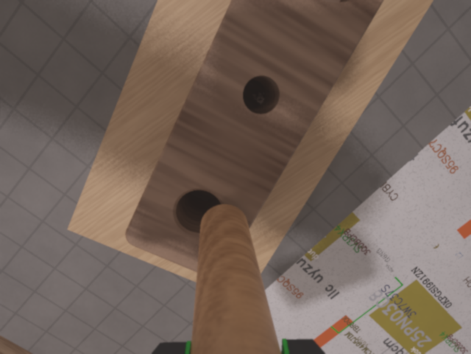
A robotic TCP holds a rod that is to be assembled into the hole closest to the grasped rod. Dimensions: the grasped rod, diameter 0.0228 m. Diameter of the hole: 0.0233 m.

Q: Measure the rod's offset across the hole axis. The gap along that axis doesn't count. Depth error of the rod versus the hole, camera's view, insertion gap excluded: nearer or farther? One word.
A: farther
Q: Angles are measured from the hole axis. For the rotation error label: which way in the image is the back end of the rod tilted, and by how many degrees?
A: Right, 3°
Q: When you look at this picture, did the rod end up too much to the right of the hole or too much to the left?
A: right
